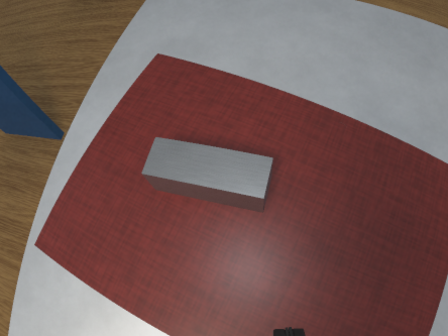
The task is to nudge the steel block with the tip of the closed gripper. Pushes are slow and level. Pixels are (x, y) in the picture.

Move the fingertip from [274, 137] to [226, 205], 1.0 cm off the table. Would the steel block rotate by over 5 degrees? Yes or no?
Yes

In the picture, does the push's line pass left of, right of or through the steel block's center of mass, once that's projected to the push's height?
Right of it

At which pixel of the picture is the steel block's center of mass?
[209, 174]
